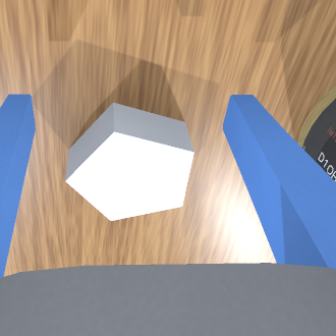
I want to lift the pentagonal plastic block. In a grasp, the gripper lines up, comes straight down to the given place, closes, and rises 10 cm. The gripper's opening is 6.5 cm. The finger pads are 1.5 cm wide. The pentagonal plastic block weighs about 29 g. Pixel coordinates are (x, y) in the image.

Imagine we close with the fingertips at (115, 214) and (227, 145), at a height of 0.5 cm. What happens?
A finger catches its edge, and pushes it aside.
